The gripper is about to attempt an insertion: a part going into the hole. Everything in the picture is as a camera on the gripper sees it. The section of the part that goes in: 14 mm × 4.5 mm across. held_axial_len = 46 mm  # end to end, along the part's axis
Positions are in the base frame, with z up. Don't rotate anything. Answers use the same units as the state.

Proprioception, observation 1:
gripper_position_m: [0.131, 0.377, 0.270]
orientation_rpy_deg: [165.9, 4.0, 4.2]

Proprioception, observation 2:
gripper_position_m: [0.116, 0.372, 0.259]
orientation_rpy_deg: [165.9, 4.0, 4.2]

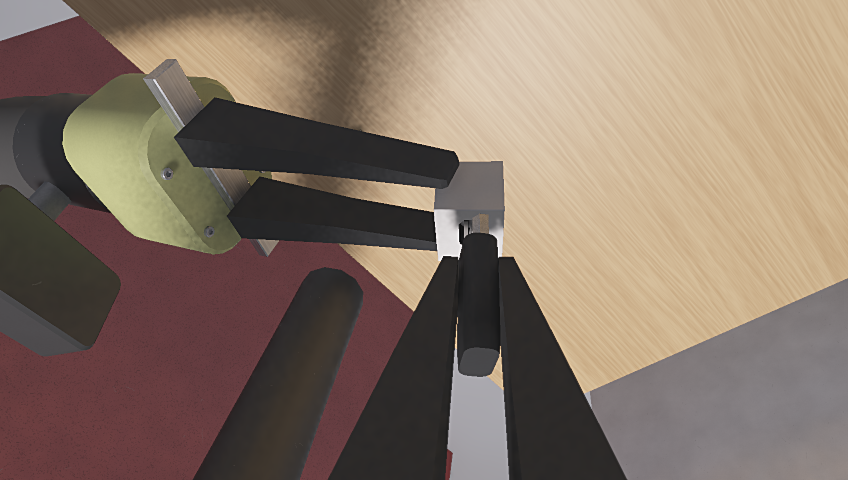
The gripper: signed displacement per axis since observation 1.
[-0.015, -0.005, -0.011]
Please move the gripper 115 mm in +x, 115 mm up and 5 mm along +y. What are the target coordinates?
[0.231, 0.377, 0.374]
